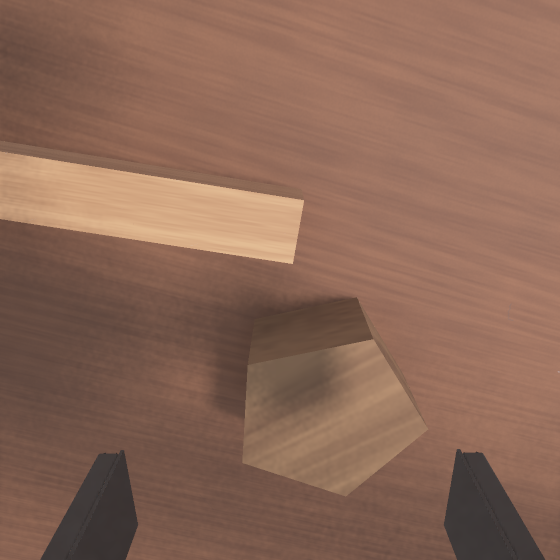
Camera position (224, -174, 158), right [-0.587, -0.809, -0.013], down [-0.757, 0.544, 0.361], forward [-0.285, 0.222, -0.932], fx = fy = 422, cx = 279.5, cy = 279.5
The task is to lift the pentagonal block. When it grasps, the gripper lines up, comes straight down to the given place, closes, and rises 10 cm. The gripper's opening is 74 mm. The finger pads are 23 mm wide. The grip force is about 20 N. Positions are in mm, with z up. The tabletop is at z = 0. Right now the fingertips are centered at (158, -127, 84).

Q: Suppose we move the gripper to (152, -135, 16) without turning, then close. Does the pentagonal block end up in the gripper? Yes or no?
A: Yes
